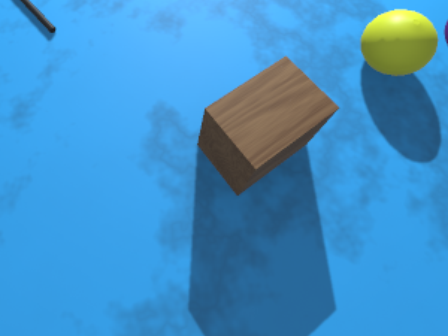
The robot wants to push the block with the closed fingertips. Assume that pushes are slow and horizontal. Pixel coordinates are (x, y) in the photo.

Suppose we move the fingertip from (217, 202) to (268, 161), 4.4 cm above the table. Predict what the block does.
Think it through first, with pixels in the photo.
In the photo, it goes mostly right.
The center of mass is at (261, 128). Projected to the push's height, it's at (266, 118).
The push's line passes below the center of mass.
Pushing right, below the center of mass, turns it counterclockwise.
Answer: It slides, and turns counterclockwise by about 20° (seen from above).
